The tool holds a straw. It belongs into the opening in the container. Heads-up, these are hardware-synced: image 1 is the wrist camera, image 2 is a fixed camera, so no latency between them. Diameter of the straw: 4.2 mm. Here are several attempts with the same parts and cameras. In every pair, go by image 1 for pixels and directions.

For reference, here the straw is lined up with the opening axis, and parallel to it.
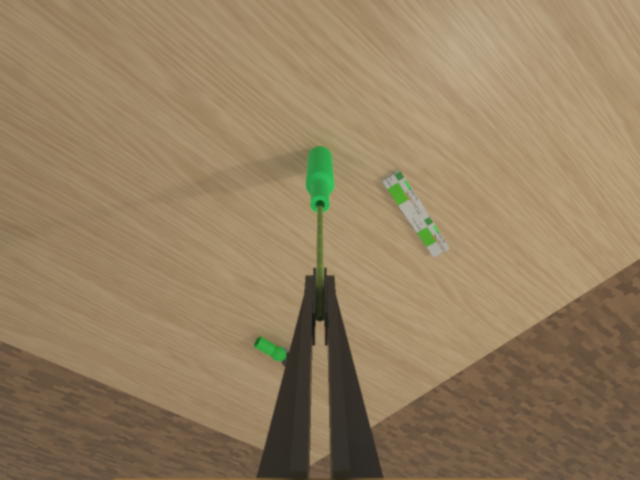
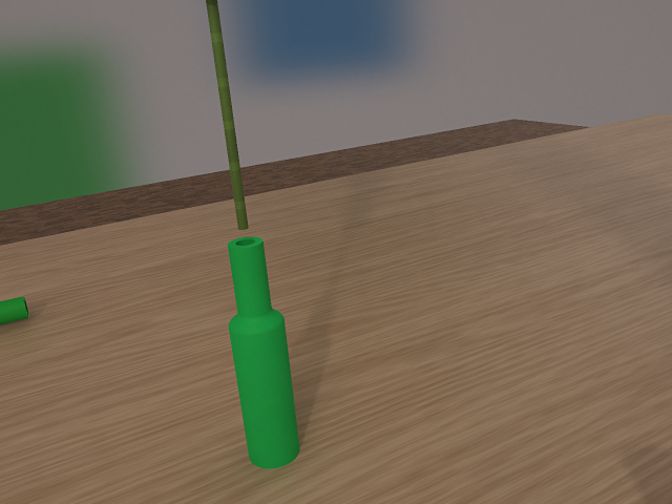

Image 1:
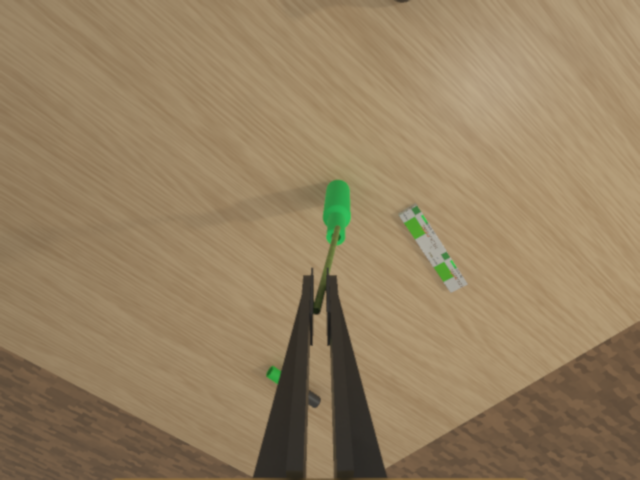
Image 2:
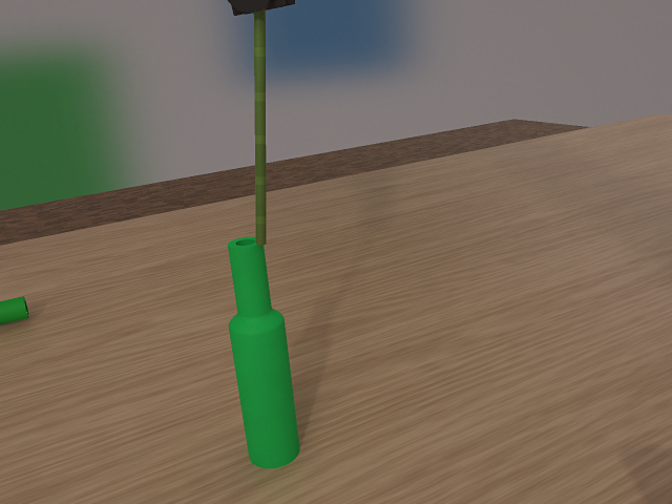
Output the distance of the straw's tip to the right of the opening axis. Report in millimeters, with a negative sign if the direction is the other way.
+1.1
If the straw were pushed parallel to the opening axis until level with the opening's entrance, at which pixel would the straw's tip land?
(337, 227)
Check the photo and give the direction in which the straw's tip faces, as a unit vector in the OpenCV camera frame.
[0.13, -0.37, 0.92]

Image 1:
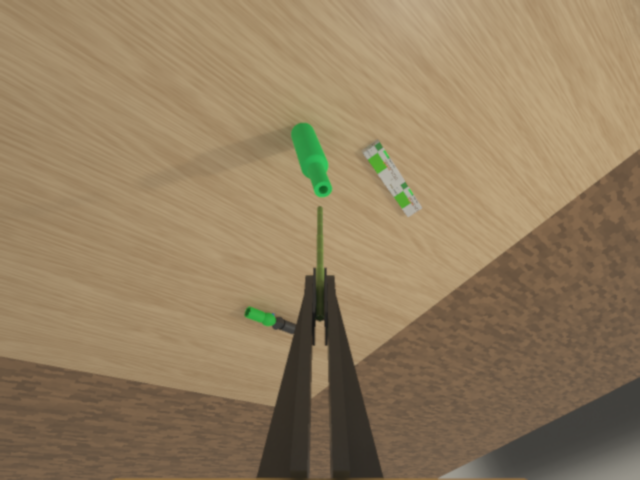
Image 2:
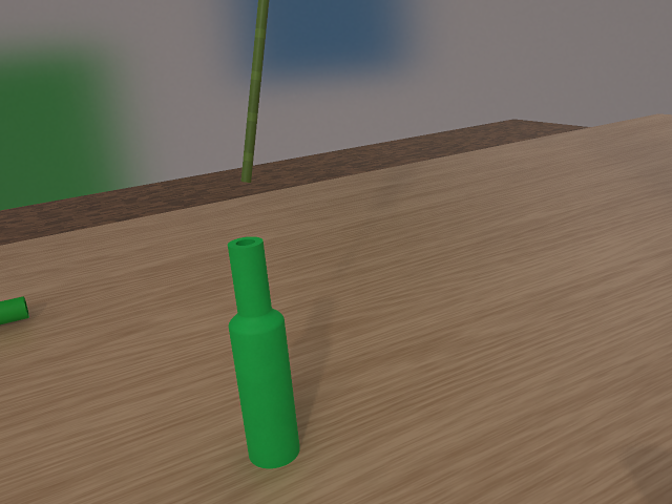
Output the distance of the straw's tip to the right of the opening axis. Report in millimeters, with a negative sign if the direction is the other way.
-7.0
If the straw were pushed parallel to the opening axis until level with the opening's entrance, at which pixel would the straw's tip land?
(314, 190)
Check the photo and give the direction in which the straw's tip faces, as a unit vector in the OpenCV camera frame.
[0.00, -0.53, 0.85]

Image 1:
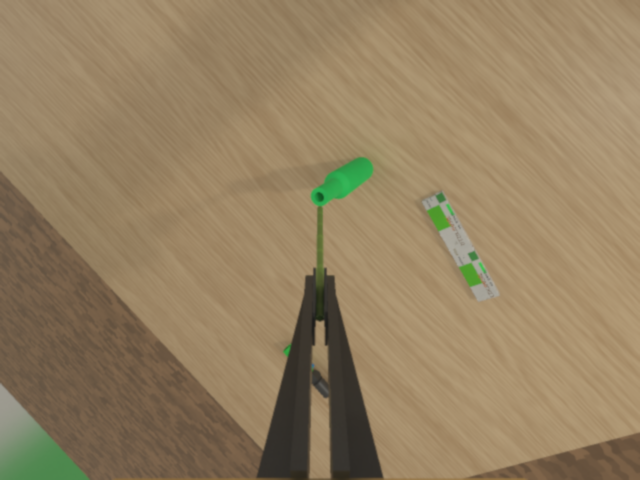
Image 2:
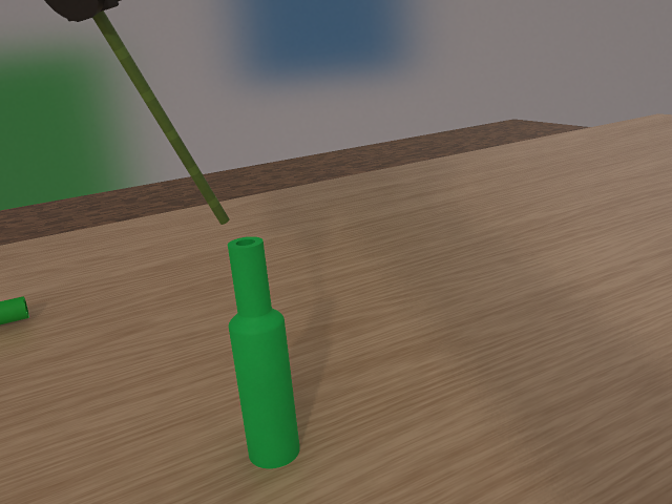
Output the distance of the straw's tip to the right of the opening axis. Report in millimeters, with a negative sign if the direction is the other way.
+5.4
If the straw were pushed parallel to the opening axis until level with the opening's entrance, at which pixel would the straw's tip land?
(325, 204)
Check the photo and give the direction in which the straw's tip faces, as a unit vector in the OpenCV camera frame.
[0.00, -0.53, 0.85]
